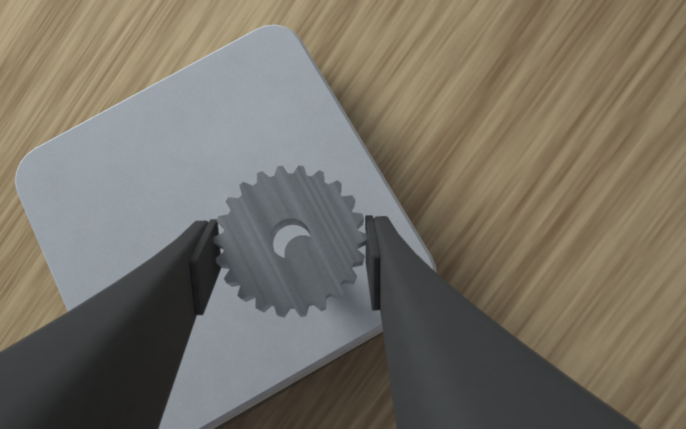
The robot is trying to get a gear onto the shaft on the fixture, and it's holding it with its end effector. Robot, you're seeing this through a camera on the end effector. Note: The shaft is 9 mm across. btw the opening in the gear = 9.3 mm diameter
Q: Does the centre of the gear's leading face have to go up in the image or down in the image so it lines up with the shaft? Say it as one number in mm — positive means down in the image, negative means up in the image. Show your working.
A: Leading end at [292, 244], shaft at [302, 253]
Gap along the axis ≈ 4.9 mm
Pushed straight on, it lands at [296, 247]
Its miss has a component of 5.5 px up in the image
Scale that way ≈ 4.02 px/mm
Offset = 5.5 / 4.02 = 1.4 mm
Final answer: 1.4
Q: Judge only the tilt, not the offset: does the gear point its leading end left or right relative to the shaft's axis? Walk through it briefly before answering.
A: Leading end at [292, 244]
10 mm back along its center line: [289, 236]
If it were straight, that would be at [285, 235]
The difference has a component of 4.2 px right
At about 4.45 px/mm, that's 4.2 / 4.45 = 0.9 mm
Its tail end leans asin(0.9 / 10) = 5° that way, so its leading end points left
Final answer: left
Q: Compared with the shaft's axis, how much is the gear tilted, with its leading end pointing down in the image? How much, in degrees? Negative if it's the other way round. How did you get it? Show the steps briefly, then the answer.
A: Leading end at [292, 244]
10 mm back along its center line: [289, 236]
If it were straight, that would be at [285, 235]
The difference has a component of 0.6 px down in the image
At about 4.41 px/mm, that's 0.6 / 4.41 = 0.1 mm
Its tail end leans asin(0.1 / 10) = 1° that way, so its leading end points up in the image
Final answer: -1
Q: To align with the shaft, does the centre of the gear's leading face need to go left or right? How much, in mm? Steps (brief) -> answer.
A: Leading end at [292, 244], shaft at [302, 253]
Gap along the axis ≈ 4.9 mm
Pushed straight on, it lands at [296, 247]
Its miss has a component of 6.5 px left
Scale that way ≈ 4.04 px/mm
Offset = 6.5 / 4.04 = 1.6 mm
Final answer: right, 1.6 mm
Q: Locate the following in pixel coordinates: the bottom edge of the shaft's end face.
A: [302, 271]
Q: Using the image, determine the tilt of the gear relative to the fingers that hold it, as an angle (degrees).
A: 33 deg
